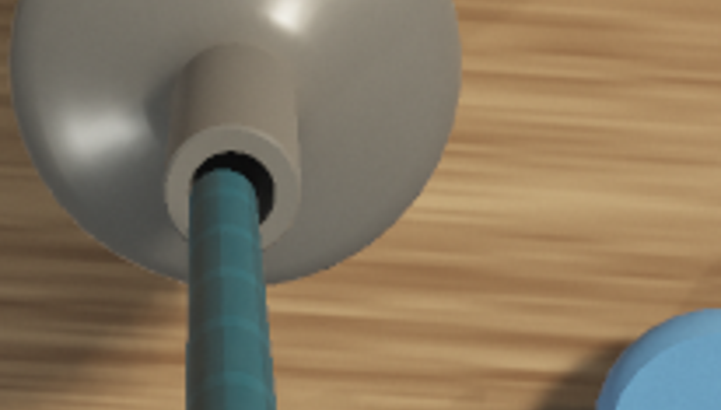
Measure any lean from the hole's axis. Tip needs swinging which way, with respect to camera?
Toward the camera.
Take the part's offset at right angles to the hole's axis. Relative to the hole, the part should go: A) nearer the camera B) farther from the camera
B
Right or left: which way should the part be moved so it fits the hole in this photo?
right
